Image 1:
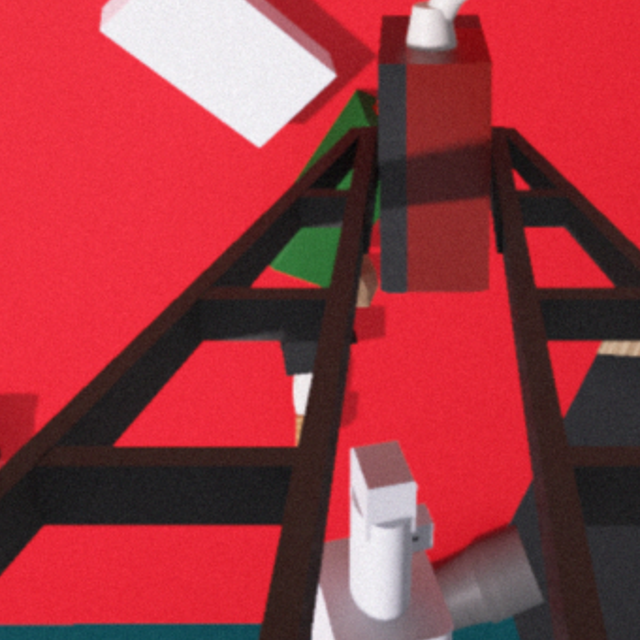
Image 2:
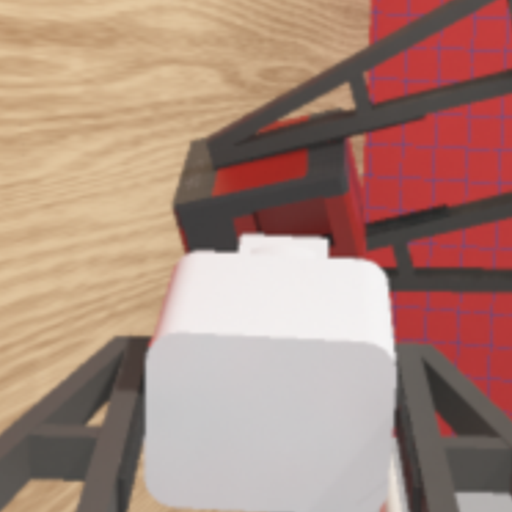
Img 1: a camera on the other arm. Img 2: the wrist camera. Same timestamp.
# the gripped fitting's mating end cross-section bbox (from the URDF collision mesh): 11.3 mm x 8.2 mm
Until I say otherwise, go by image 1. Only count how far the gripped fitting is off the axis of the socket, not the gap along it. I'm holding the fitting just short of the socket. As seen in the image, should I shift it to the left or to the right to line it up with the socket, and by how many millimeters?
To the right, 8.0 mm
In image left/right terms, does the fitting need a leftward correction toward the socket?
No
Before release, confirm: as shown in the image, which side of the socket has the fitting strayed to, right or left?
Left
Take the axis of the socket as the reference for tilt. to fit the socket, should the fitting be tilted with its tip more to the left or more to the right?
left
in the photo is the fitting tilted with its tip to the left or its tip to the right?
right
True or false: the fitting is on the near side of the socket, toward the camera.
True
